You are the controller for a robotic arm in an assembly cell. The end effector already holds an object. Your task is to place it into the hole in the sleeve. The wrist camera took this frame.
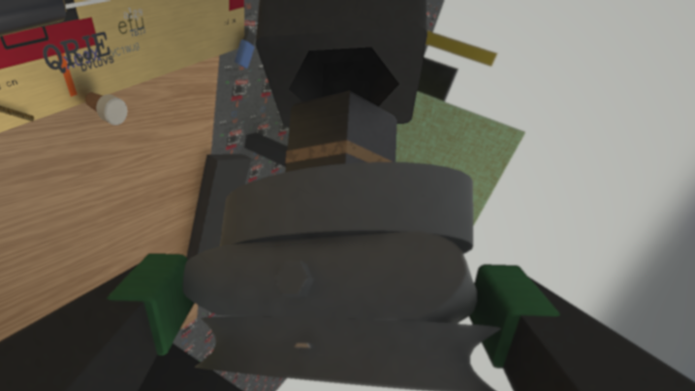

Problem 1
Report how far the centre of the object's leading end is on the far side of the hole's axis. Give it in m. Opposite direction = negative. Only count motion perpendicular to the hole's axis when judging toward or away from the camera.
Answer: -0.003

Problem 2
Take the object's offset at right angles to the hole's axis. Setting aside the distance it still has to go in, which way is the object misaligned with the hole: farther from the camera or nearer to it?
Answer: Nearer

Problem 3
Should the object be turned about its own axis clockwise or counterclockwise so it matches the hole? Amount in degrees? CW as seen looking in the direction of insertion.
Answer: clockwise, 18°

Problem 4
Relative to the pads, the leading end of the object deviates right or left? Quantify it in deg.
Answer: right, 2°

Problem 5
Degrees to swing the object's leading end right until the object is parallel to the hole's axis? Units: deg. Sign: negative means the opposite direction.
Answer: -2

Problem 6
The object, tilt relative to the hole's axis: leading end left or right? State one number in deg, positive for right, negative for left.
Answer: 2
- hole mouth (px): [343, 86]
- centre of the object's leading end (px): [340, 126]
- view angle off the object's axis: 57°
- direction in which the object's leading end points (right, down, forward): [0.07, -0.98, 0.20]
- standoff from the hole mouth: 0.012 m
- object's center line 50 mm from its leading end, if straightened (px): [332, 378]
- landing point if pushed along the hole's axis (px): [342, 75]
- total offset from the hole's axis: 0.003 m
